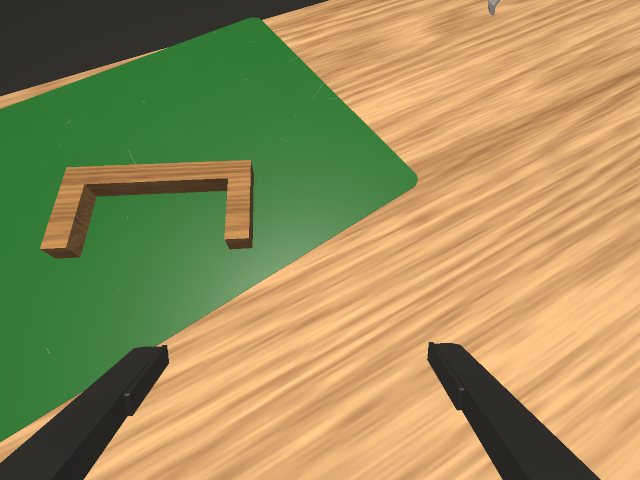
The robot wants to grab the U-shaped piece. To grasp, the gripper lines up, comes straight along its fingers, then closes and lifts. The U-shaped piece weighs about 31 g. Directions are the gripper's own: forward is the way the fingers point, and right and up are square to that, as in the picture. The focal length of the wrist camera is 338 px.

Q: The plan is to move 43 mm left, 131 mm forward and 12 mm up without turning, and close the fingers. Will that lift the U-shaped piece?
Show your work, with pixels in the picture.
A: Open fingertips: (182, 225) and (296, 225)
Their height above the table: 15 mm
Way in: clear.
The fingers overlap it by 3 mm from their tips.
Width at the pads: 15 mm
Once gripped, the pads press on it about 5° from head-on.
Weight: about 31 g
Center of mass: (160, 194)
The pads can hold that.
Answer: Yes

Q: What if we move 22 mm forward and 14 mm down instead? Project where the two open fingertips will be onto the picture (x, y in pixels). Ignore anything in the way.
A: (198, 354) and (404, 351)

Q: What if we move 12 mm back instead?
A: (149, 379) and (442, 375)

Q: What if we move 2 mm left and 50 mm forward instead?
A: (211, 288) and (384, 287)
